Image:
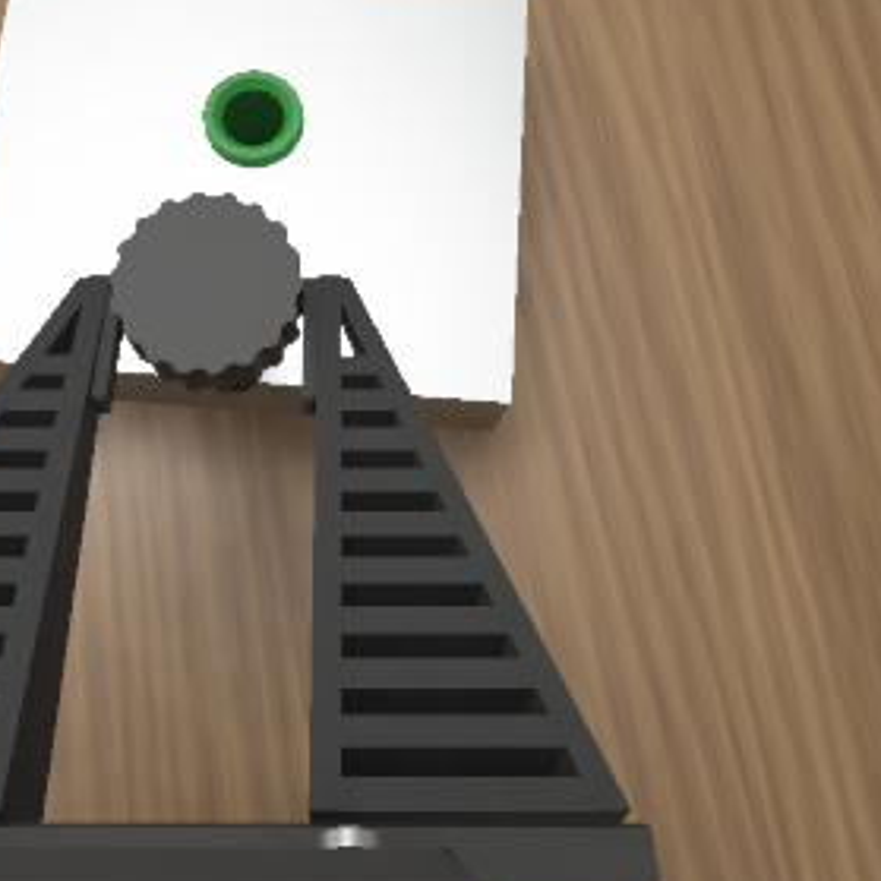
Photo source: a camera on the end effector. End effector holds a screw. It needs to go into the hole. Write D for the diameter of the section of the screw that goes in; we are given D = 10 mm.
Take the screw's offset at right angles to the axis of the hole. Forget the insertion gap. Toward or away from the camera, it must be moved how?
Away from the camera
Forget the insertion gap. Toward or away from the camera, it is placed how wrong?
Too much toward the camera
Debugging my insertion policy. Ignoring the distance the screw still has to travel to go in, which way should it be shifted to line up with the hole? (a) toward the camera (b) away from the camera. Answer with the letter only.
b
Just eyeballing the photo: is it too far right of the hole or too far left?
It's too far left.
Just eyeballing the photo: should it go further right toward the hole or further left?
It should go further right.
